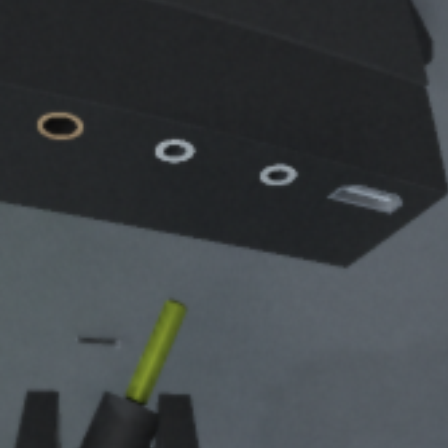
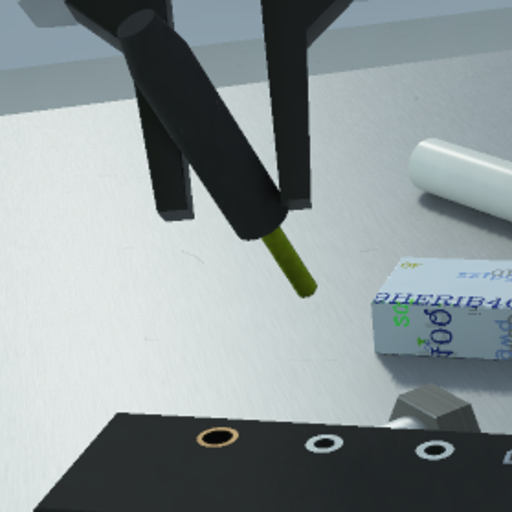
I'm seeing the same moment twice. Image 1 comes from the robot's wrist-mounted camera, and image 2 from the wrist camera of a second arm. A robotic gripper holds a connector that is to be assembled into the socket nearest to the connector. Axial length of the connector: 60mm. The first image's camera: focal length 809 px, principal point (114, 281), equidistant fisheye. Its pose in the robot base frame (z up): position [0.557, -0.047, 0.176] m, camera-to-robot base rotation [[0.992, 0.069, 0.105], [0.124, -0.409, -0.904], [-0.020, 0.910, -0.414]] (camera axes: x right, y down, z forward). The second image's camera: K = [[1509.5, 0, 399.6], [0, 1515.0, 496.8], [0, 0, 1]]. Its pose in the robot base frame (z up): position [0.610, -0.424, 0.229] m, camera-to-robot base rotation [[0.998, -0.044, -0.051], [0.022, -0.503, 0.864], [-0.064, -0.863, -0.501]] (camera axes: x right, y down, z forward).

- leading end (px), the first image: (177, 302)
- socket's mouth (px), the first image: (174, 151)
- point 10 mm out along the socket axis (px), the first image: (175, 198)
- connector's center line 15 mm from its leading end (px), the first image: (141, 386)
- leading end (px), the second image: (309, 292)
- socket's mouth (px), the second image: (324, 443)
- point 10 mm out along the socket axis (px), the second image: (319, 396)
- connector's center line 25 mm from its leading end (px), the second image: (242, 189)
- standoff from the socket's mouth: 30.6 mm
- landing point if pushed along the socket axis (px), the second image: (324, 440)
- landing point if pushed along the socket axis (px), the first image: (175, 147)
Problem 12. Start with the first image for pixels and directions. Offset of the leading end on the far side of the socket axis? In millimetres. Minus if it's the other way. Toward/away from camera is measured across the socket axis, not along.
-1.3
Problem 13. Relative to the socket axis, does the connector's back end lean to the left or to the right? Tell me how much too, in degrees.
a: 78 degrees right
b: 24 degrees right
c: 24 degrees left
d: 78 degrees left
c
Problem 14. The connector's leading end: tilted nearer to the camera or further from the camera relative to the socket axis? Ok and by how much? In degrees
13 degrees nearer
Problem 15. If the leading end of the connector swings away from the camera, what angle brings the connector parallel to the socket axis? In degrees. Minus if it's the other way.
13
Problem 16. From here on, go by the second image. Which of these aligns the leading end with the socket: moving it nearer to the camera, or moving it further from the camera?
nearer
